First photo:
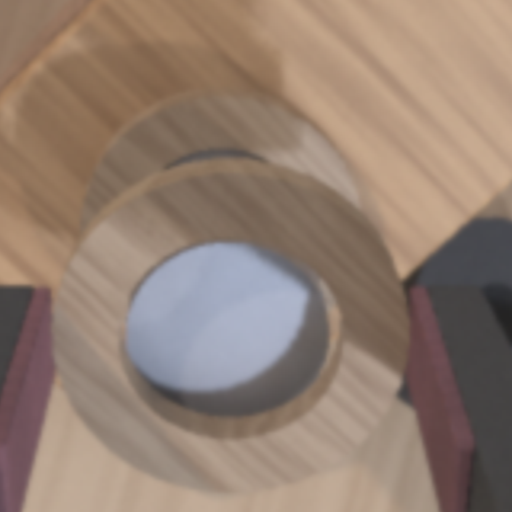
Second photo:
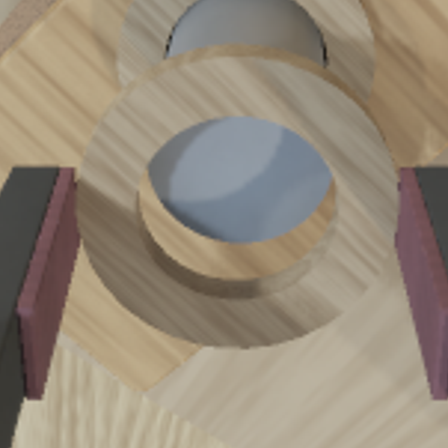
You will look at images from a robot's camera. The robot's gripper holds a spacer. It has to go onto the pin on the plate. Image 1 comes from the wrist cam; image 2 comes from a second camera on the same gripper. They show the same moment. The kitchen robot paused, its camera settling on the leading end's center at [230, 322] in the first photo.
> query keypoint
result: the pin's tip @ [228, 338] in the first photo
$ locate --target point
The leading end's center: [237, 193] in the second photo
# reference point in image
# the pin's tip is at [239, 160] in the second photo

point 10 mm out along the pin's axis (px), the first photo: [230, 374]
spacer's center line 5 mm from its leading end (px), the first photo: [230, 341]
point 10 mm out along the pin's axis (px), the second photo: [237, 195]
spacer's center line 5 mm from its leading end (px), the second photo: [237, 210]
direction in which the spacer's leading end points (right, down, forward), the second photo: [0.00, -0.33, 0.94]
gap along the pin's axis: 0.29 cm
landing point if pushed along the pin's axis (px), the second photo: [237, 183]
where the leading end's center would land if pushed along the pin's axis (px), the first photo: [230, 312]

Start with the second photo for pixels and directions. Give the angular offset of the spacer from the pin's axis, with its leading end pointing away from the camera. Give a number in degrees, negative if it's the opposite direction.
1.4

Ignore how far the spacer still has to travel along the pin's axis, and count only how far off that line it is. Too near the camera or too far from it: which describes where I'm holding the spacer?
Too far from it.

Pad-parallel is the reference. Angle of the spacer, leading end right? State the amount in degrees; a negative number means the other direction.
0.0
